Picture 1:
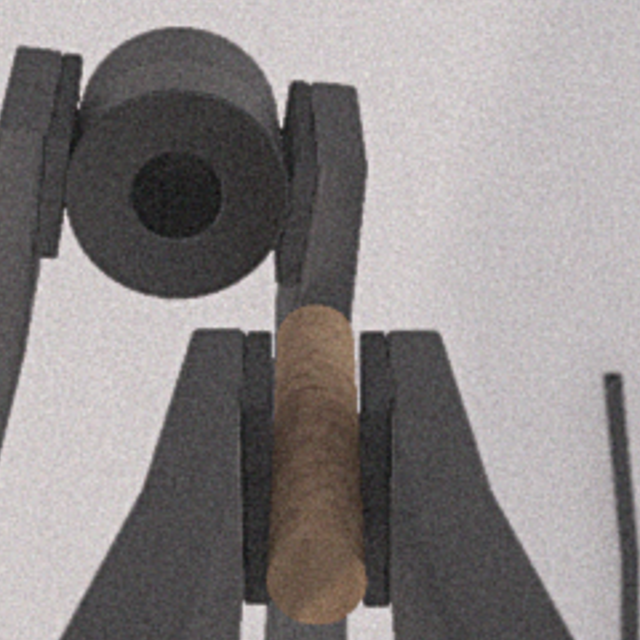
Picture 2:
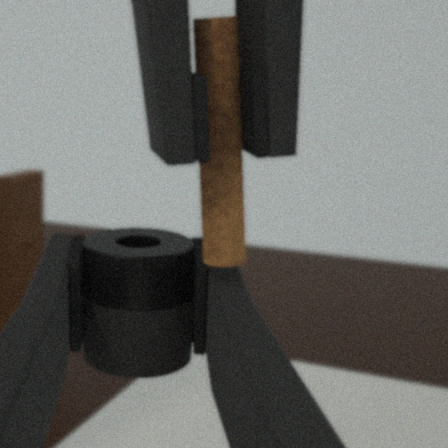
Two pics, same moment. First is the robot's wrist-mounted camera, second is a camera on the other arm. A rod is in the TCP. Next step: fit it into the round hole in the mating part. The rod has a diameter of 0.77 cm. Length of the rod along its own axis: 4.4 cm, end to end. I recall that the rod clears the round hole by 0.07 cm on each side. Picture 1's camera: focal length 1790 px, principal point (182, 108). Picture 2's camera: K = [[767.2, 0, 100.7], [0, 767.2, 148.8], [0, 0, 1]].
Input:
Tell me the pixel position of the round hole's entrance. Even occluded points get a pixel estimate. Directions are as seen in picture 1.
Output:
(177, 197)
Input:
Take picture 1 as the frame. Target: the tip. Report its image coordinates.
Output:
(315, 340)
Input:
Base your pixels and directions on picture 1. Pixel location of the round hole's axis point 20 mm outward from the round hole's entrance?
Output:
(175, 277)
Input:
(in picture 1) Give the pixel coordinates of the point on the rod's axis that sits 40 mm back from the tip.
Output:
(316, 555)
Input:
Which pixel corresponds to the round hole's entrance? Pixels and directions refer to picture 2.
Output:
(138, 241)
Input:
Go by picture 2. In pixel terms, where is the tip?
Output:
(224, 260)
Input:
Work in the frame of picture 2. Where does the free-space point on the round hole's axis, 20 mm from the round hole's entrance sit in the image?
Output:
(139, 142)
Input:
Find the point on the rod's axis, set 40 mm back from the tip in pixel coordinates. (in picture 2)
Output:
(216, 38)
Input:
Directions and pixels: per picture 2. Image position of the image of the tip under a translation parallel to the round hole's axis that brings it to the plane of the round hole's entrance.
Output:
(224, 262)
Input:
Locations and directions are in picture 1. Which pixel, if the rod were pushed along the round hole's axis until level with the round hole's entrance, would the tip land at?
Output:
(315, 338)
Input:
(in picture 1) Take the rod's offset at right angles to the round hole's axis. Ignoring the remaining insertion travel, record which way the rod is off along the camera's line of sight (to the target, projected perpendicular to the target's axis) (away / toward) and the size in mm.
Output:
Away, 16.3 mm
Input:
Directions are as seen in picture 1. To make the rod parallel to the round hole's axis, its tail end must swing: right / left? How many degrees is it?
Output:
Right, 4 degrees
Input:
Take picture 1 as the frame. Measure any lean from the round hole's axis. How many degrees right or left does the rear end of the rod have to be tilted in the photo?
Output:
4° right.
